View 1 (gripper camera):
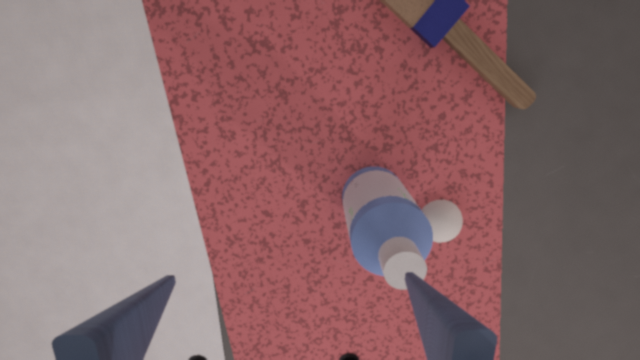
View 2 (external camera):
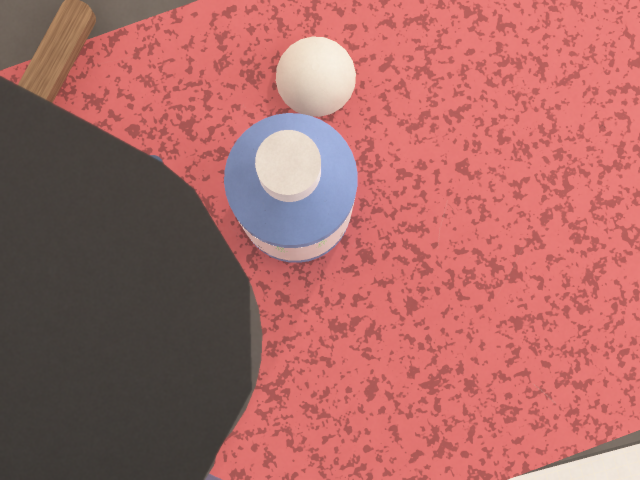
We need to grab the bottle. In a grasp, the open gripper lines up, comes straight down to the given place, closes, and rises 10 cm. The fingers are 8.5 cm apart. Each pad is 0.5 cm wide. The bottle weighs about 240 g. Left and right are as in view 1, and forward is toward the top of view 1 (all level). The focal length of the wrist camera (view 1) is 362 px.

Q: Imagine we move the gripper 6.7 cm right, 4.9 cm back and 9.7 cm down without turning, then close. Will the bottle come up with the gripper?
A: Yes.

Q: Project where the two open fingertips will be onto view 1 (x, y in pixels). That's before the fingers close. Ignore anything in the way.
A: (339, 260) and (465, 259)

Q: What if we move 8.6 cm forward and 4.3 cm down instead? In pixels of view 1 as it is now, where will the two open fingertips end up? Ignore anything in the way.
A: (188, 37) and (395, 36)
